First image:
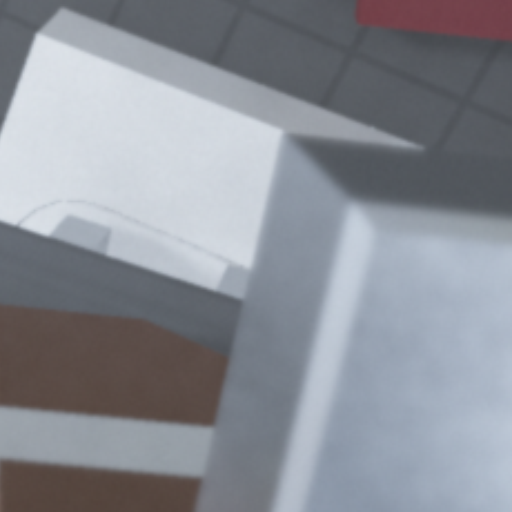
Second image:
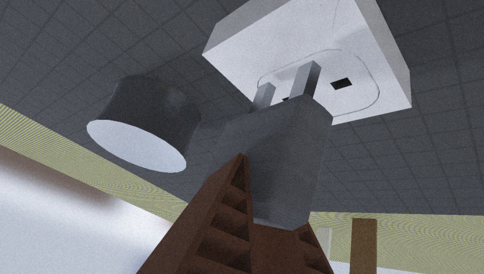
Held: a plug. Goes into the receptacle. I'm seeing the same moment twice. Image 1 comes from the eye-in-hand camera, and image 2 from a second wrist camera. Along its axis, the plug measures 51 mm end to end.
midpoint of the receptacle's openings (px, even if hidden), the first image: (132, 340)
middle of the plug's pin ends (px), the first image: (166, 257)
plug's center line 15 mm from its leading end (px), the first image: (137, 304)
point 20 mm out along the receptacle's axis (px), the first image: (114, 418)
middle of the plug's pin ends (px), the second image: (287, 76)
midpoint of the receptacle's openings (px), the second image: (314, 92)
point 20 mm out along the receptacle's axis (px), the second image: (307, 134)
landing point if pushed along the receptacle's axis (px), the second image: (289, 65)
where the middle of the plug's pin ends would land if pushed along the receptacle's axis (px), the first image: (170, 240)

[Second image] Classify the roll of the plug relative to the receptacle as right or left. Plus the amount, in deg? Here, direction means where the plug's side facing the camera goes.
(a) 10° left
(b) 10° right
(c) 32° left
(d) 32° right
a

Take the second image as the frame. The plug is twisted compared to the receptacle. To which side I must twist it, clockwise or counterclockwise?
Clockwise

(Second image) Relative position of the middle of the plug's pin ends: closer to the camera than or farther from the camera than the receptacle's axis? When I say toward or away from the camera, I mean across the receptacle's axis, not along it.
closer

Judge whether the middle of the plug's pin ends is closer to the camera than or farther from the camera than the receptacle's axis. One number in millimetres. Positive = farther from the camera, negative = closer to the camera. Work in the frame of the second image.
-12.5

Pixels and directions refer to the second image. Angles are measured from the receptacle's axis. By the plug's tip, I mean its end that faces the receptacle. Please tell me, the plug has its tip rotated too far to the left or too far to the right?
Too far to the right.

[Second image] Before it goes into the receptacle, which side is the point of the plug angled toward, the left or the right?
It's angled toward the right.

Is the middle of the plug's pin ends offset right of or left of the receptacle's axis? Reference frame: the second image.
left

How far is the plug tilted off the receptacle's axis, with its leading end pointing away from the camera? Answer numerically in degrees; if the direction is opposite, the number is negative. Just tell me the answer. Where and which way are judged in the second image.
-7

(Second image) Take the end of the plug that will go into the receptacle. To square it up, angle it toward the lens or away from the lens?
Away from the lens

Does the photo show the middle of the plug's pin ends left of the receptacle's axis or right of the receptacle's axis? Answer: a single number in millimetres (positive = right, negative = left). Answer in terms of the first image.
2.1

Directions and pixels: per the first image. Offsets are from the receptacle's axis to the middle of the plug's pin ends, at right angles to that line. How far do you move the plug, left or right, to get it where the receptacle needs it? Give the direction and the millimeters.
2.1 mm left
